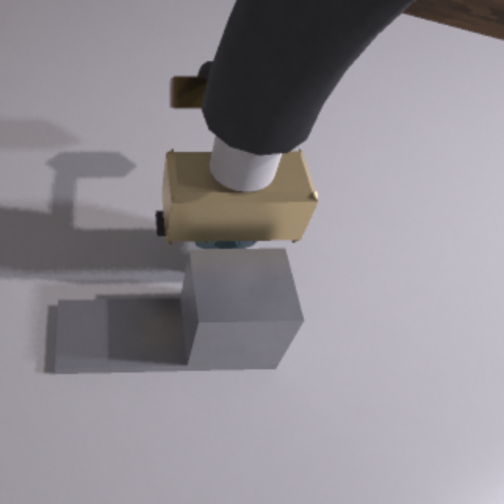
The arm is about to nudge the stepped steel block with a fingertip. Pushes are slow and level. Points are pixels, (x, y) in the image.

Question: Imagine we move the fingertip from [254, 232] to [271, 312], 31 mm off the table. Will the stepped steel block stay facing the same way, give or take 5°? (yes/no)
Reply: no
